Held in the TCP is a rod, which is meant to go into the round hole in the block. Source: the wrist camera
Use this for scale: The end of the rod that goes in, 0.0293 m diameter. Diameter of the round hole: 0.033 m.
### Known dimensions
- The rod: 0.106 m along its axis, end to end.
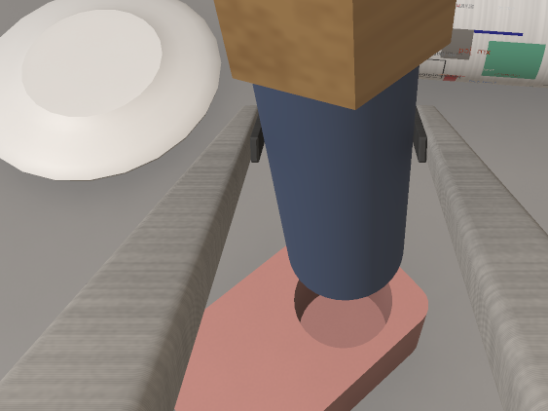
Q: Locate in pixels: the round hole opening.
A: [343, 298]
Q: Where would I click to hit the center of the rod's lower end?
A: [345, 248]
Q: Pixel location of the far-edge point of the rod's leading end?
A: [346, 205]
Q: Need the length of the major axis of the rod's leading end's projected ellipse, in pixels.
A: 99
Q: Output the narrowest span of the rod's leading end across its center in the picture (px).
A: 90
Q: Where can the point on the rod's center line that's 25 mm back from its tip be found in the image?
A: [342, 198]
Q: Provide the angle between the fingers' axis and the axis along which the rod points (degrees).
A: 55
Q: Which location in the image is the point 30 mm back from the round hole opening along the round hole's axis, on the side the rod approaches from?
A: [343, 263]
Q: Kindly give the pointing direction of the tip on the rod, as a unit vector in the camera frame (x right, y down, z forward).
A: [0.04, 0.60, 0.80]
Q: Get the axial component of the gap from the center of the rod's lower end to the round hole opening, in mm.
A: 62.4
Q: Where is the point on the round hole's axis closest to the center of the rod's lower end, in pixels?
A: [344, 214]
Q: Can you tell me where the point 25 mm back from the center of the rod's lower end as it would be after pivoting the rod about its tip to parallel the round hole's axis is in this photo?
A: [346, 203]
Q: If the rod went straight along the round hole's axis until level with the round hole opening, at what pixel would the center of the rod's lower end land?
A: [344, 326]
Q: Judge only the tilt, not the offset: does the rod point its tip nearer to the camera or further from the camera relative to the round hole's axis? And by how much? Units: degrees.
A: 3 degrees nearer
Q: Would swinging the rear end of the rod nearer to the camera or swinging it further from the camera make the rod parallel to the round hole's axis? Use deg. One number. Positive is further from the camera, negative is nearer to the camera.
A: -3
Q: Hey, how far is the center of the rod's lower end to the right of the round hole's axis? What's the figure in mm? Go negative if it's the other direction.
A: 0.5
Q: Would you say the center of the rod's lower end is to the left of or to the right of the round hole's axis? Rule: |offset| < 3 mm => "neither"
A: neither
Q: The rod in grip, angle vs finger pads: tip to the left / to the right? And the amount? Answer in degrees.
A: 2 degrees right
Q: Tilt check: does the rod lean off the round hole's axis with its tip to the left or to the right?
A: right
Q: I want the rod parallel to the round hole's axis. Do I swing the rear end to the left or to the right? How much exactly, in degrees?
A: 2 degrees right
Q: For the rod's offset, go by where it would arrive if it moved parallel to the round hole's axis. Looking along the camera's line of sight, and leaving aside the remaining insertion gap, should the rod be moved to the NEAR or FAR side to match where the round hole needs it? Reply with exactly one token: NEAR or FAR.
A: FAR
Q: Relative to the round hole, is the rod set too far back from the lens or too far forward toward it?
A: Too far forward toward the lens, 9.6 mm.
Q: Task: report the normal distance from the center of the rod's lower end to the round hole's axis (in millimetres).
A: 9.6
